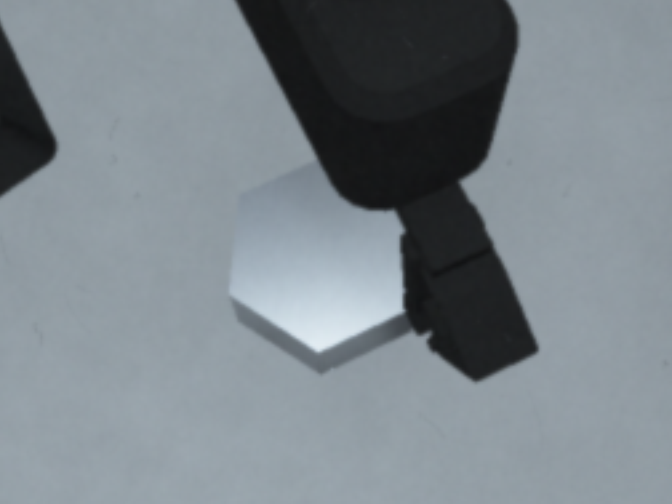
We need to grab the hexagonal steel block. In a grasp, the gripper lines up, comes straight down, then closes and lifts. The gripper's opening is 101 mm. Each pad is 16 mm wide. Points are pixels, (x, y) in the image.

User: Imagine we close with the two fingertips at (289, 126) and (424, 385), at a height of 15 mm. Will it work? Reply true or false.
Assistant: true
